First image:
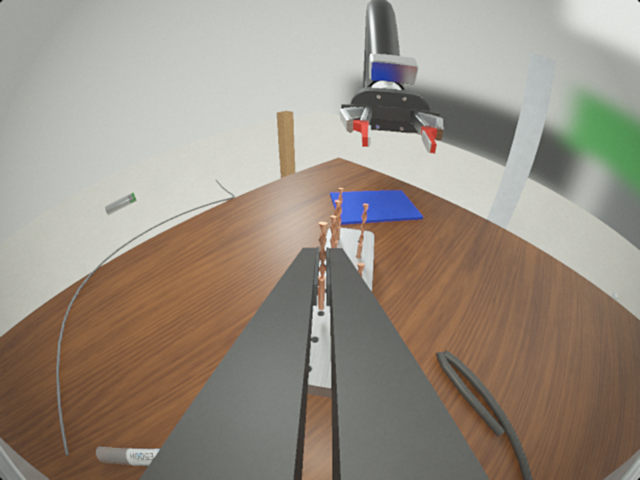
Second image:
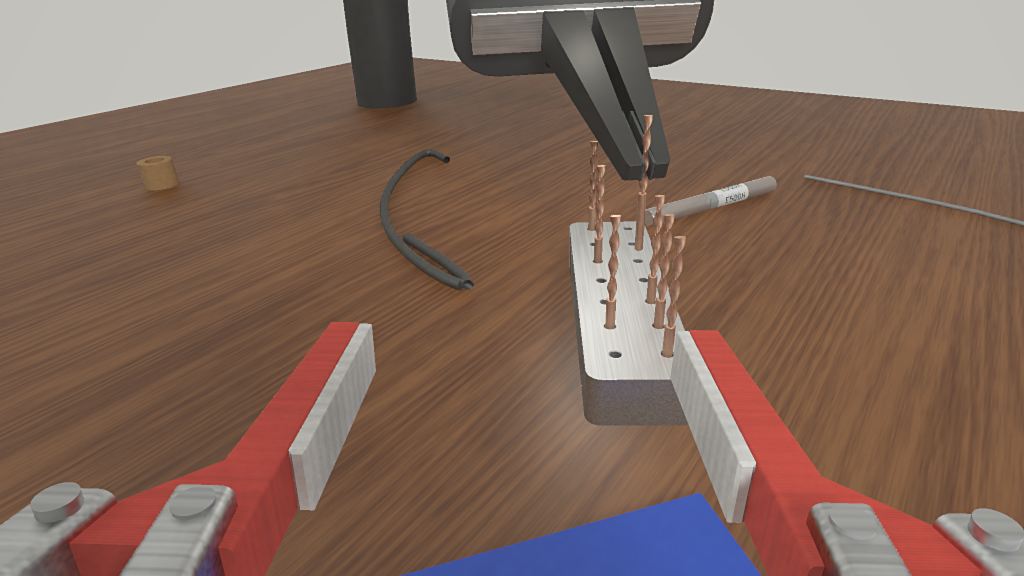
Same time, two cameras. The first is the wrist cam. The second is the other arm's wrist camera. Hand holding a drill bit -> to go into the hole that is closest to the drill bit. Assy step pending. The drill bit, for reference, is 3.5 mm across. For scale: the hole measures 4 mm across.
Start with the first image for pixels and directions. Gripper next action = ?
It's lined up and straight, so slide it straight in.
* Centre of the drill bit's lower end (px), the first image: [321, 308]
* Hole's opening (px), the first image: [321, 313]
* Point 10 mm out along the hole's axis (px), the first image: [321, 303]
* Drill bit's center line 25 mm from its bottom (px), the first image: [321, 278]
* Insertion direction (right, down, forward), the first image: [-0.01, 0.78, 0.63]
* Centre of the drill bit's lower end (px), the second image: [638, 249]
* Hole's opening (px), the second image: [638, 260]
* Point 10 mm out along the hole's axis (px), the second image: [639, 239]
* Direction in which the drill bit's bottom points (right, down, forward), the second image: [0.03, 0.87, 0.49]
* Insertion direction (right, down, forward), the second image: [0.03, 0.87, 0.49]
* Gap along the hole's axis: 5.4 mm
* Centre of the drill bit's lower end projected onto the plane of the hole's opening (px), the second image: [637, 260]
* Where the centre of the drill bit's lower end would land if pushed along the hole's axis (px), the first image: [321, 313]

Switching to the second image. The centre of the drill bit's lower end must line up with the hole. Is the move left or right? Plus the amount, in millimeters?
0.1 mm right
